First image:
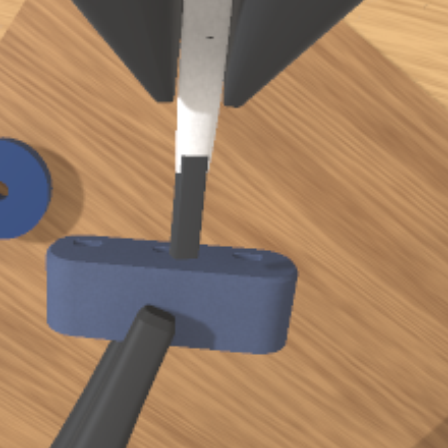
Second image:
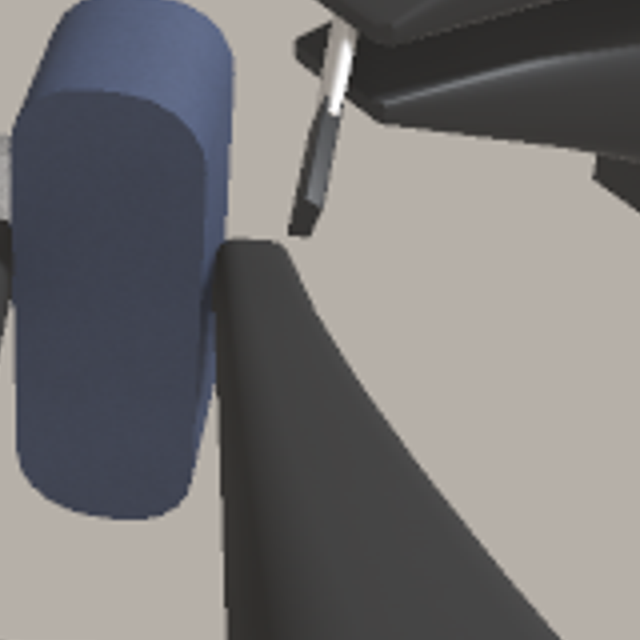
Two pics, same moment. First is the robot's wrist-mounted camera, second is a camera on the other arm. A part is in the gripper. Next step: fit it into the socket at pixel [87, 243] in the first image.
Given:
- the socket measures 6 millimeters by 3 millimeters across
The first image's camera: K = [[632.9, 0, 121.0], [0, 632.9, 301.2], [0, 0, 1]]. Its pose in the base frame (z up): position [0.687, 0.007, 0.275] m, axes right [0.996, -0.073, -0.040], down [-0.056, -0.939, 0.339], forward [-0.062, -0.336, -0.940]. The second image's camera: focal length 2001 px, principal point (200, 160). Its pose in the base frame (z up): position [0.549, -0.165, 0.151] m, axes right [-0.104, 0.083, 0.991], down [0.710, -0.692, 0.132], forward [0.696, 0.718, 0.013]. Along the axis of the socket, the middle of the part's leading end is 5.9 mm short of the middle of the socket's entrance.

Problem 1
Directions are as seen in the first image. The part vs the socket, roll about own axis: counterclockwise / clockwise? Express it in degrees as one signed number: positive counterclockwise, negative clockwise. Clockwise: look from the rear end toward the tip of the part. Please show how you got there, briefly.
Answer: Across its tip, its midline runs from (170, 257) to (198, 256)
Matched to the socket, that would run from (170, 255) to (199, 258)
So it's rolled about 16° counterclockwise
Final answer: 16
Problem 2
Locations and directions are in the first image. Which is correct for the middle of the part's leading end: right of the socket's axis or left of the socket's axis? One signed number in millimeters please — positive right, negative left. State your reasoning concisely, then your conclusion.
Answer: Tip at (184, 256), socket at (87, 243)
Gap along the axis ≈ 5.9 mm
Pushed straight in, it lands at (181, 287)
Its miss has a component of 96.2 px right
Scale that way ≈ 5.07 px/mm
Offset = 96.2 / 5.07 = 19.0 mm
Final answer: 19.0
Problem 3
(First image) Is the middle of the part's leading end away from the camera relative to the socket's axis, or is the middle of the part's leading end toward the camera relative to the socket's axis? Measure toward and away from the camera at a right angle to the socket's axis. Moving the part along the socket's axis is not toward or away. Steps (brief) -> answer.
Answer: The first image: tip at (184, 256), socket at (87, 243)
The second image: tip at (305, 220), socket at (114, 57)
Let g be the gap along the axis, d the offset away from the first image's camera, and s the offset to the right in the first image
s ≈ 19.0 mm
In the first image it looks -2.0 mm out along the axis: 0.94 g + 0.35 d - 0.03 s = -2.0
In the second image it looks 23.5 mm across the axis (right is positive): -0.98 d + 0.19 s = 23.5
Solving: g = 6.0 mm, d = -20.3 mm
Final answer: Toward
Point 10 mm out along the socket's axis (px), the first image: (88, 197)
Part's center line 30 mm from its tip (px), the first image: (201, 80)
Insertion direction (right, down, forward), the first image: [-0.04, 0.90, 0.43]
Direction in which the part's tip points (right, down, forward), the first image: [-0.04, 0.90, 0.43]
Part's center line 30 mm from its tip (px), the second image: (339, 56)
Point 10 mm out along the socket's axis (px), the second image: (135, 1)
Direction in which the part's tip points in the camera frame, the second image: [-0.17, 0.59, -0.79]
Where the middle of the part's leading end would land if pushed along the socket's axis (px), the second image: (298, 257)
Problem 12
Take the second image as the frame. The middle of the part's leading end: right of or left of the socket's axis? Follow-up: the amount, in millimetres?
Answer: Right, 21.9 mm
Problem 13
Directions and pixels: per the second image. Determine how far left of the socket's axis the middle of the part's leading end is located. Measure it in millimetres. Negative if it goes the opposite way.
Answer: -21.9
